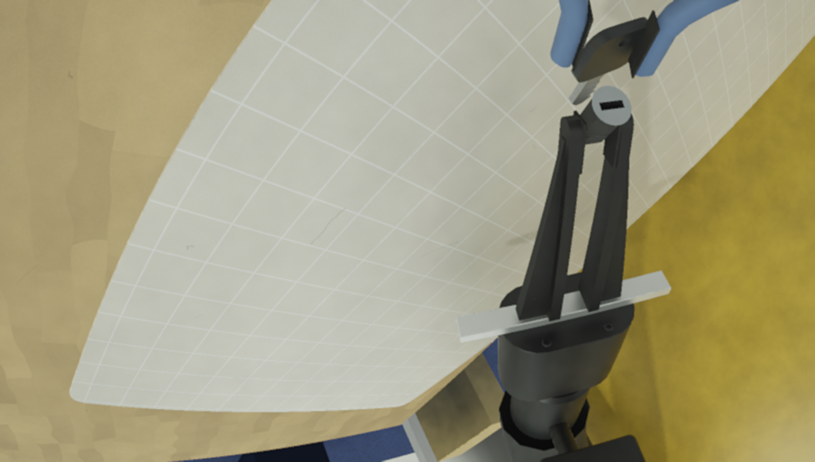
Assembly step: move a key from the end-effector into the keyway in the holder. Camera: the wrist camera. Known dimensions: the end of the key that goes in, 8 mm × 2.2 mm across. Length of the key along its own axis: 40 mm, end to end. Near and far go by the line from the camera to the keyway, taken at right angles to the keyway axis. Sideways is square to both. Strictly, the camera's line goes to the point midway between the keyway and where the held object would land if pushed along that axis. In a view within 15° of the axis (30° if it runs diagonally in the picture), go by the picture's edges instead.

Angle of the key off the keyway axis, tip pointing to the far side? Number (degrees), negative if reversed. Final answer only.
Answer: -5
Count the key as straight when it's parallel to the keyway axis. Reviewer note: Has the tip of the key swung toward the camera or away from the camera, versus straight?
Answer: The tip has swung 5° toward the camera.
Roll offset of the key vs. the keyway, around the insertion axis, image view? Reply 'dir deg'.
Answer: ccw 15
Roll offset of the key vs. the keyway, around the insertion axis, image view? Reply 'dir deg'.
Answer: ccw 15
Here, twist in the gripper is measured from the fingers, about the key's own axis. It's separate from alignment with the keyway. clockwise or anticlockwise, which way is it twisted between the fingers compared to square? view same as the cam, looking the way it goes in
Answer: anticlockwise
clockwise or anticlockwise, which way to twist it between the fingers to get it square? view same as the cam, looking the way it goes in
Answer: clockwise
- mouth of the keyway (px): (611, 105)
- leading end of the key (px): (576, 101)
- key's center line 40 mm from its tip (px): (627, 27)
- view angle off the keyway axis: 32°
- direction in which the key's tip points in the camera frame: [0.00, 0.21, 0.98]
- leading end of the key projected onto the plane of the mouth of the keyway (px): (576, 102)
